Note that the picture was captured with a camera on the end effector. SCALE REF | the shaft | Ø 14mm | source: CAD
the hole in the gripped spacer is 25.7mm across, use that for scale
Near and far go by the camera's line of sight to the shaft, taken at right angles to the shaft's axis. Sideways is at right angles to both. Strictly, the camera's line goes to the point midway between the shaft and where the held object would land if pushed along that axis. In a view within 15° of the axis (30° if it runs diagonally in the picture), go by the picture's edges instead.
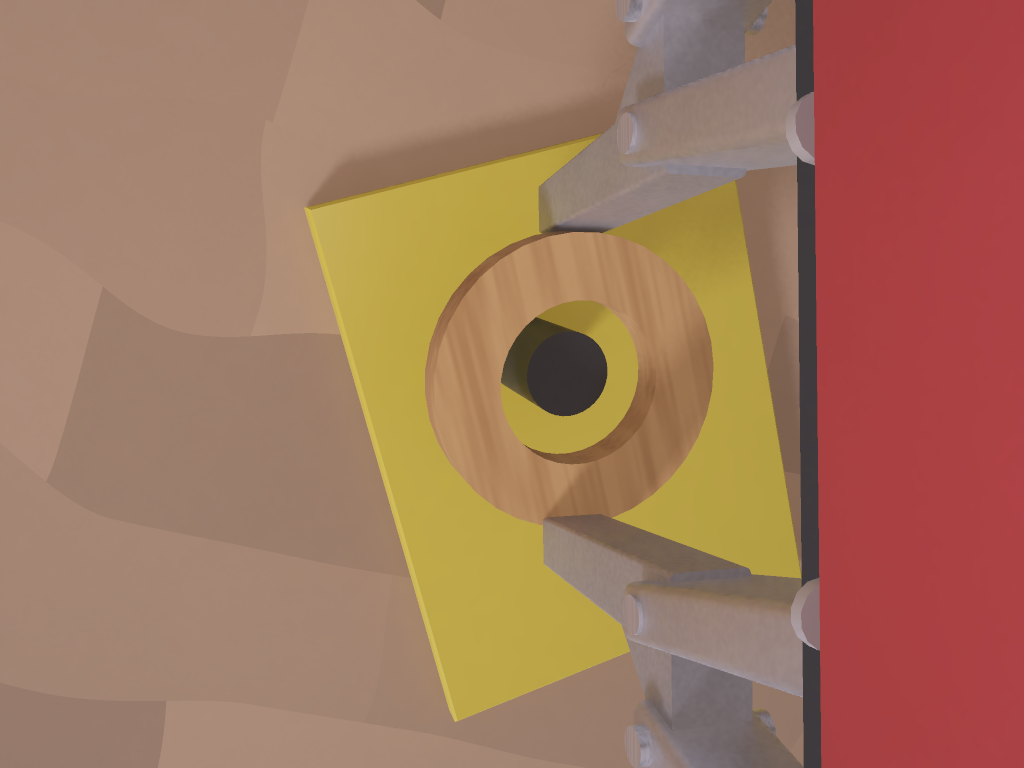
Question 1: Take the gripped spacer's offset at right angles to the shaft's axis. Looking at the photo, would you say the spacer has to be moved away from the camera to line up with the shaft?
Yes
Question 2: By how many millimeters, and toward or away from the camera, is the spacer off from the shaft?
1.1 mm toward the camera.
